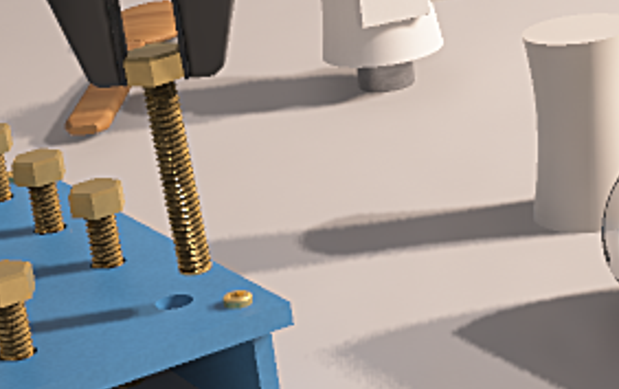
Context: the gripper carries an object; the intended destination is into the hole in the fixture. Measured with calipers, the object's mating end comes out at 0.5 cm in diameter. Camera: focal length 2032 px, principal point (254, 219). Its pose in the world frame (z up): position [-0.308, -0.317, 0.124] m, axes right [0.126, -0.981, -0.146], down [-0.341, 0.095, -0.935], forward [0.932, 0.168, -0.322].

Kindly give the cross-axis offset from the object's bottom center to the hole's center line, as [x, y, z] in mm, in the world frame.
[1.0, 4.1, 0.0]

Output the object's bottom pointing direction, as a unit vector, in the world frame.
[0.01, -0.03, -1.00]

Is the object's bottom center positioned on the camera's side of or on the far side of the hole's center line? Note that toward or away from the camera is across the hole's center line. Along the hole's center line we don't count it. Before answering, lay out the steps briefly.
Bottom at (195, 269), hole at (174, 301)
Gap along the axis ≈ 5.0 mm
Pushed straight in, it lands at (201, 302)
Its miss has a component of 4.7 px towards the camera
Scale that way ≈ 2.47 px/mm
Offset = 4.7 / 2.47 = 1.9 mm
=> Camera's side

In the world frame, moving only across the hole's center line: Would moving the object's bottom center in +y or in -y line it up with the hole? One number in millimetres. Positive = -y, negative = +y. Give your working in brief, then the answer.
Move right ≈ -3.8 mm, along [0.22, -0.98, 0.00]
Move away from the camera ≈ 1.9 mm, along [0.98, 0.22, 0.00]
y: -3.8 × -0.98 + 1.9 × 0.22 = 4.1 mm
=> -4.1

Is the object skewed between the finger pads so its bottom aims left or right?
Right

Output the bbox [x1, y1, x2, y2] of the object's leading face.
[179, 263, 212, 276]

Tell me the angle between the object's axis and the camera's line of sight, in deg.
70 degrees

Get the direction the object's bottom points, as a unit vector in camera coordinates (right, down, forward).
[0.17, 0.93, 0.33]

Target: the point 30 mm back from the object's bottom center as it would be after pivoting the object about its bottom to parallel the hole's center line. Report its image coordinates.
(161, 67)

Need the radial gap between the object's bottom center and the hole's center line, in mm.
4.2 mm
